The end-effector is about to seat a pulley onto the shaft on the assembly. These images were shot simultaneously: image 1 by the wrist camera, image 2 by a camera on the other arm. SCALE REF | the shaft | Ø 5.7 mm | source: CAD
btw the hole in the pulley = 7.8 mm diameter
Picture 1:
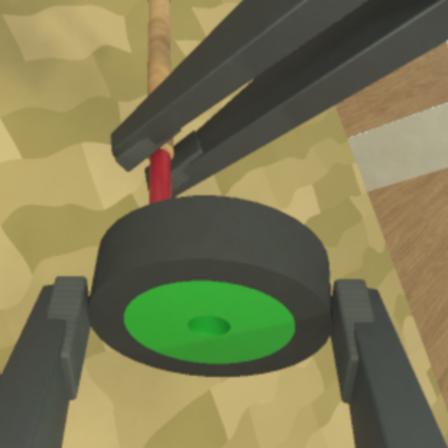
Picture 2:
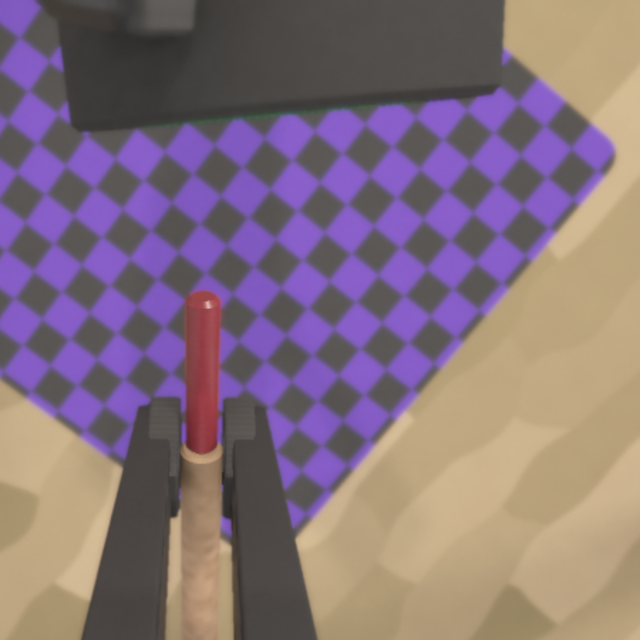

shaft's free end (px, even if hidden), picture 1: (160, 227)
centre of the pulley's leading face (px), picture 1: (213, 264)
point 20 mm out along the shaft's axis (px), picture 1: (160, 288)
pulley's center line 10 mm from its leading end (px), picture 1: (210, 309)
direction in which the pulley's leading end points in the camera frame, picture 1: [0.06, -0.80, 0.60]
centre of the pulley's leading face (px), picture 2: (277, 115)
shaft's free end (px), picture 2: (203, 295)
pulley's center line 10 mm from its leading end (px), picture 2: (272, 14)
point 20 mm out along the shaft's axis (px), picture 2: (204, 167)
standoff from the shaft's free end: 31.2 mm
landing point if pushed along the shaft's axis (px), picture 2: (262, 361)
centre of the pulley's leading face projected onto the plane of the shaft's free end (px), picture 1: (204, 166)
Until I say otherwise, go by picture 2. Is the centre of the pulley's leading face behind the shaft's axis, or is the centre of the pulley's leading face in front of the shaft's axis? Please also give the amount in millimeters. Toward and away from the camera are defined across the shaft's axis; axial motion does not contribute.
19.3 mm in front
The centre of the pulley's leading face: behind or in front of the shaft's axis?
in front
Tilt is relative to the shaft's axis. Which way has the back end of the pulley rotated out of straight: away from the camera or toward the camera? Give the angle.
Away from the camera, 12°
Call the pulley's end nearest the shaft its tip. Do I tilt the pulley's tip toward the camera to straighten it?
No.
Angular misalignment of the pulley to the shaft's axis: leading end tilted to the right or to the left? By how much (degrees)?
6° right
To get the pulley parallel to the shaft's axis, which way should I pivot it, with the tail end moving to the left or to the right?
right
